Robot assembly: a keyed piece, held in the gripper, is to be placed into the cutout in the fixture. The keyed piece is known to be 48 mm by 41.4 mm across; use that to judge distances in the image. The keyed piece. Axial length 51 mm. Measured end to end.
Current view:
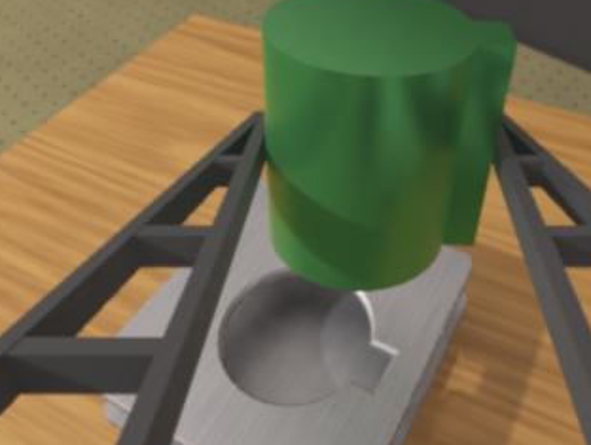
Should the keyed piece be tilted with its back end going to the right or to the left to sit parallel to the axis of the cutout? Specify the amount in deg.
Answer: Left, 5°

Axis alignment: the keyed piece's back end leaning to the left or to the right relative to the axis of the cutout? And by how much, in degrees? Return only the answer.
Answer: Right, 5°

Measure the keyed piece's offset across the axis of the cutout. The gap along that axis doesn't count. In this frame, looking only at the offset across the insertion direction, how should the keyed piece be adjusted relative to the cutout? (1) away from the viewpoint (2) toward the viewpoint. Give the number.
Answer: 1

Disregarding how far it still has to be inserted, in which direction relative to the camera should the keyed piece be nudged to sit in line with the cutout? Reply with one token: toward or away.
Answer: away

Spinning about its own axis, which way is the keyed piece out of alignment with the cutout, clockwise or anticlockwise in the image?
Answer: It's out anticlockwise.

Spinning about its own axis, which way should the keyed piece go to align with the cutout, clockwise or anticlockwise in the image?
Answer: It should go clockwise.

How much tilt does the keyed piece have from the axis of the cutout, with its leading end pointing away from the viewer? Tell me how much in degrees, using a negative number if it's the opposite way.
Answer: -6

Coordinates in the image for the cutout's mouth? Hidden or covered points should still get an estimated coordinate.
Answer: (297, 329)

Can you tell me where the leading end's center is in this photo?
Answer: (357, 224)

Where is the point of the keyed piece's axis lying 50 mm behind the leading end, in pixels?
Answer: (370, 30)

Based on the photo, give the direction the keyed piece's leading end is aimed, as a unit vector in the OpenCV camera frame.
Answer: [-0.07, 0.83, 0.55]

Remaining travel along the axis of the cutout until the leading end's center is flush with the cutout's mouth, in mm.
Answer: 45.6 mm

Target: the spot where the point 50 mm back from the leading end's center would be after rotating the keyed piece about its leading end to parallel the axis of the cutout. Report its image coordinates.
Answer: (352, 44)

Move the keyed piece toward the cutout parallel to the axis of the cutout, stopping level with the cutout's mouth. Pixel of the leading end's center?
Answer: (359, 329)
